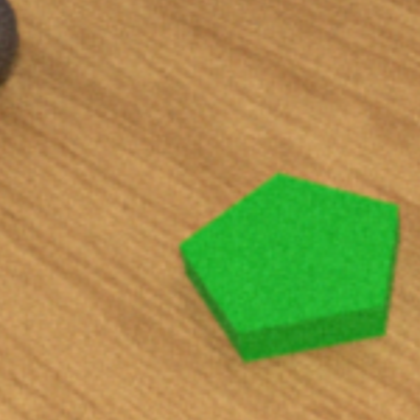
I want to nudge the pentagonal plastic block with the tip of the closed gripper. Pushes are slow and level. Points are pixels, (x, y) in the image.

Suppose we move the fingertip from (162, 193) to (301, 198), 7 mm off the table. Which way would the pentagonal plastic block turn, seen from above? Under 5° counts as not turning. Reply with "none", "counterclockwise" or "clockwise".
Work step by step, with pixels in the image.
In the image, it goes mostly right.
The center of mass is at (297, 264).
The push's line passes above the center of mass.
Pushing right, above the center of mass, turns it clockwise.
Answer: clockwise
